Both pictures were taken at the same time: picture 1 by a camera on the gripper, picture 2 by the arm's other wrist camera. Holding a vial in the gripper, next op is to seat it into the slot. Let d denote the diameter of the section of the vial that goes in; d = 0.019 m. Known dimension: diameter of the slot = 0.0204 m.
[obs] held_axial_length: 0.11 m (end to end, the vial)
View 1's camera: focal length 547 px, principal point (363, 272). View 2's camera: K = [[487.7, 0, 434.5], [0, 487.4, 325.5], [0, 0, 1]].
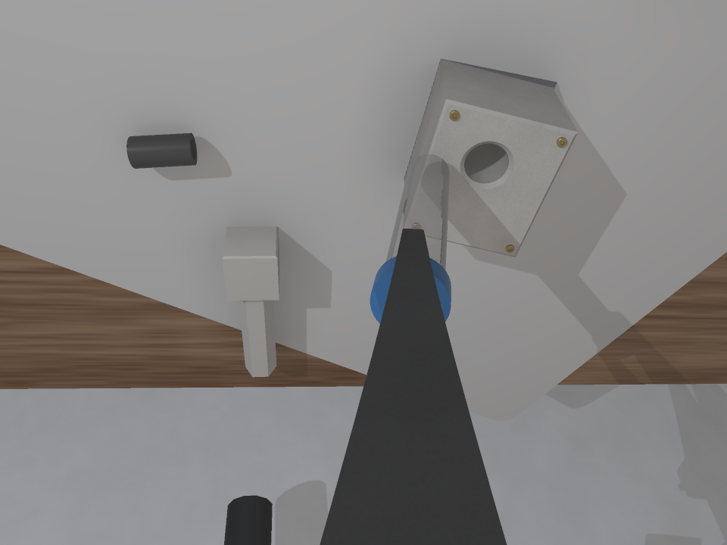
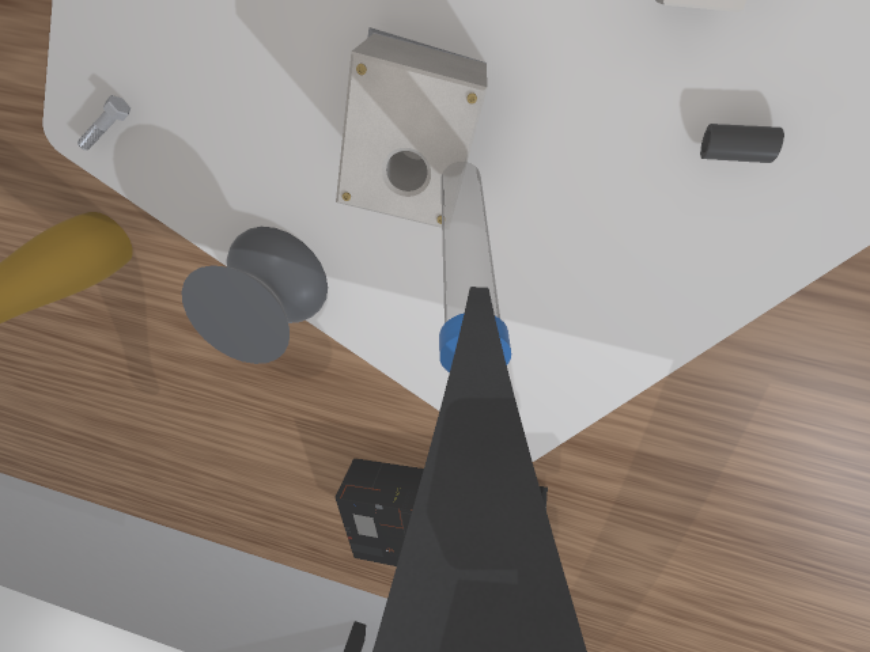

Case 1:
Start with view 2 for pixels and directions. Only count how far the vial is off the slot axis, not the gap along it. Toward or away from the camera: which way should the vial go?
Away from the camera
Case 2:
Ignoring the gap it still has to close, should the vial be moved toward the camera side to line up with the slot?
No
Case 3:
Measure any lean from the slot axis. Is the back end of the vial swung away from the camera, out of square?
Yes
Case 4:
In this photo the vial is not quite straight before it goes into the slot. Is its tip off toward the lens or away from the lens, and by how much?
Toward the lens, 7°
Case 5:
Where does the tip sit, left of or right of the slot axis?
right
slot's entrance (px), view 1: (486, 165)
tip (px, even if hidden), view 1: (428, 173)
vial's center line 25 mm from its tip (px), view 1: (425, 193)
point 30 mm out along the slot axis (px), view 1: (494, 198)
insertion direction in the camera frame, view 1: [0.07, -0.61, 0.79]
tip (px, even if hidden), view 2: (460, 179)
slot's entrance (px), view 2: (406, 173)
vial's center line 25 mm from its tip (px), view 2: (463, 208)
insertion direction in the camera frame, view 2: [0.07, -0.61, 0.79]
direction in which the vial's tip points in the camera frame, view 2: [-0.01, -0.72, 0.69]
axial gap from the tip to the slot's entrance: 8 mm
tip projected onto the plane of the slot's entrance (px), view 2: (461, 172)
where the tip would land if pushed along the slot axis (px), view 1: (428, 165)
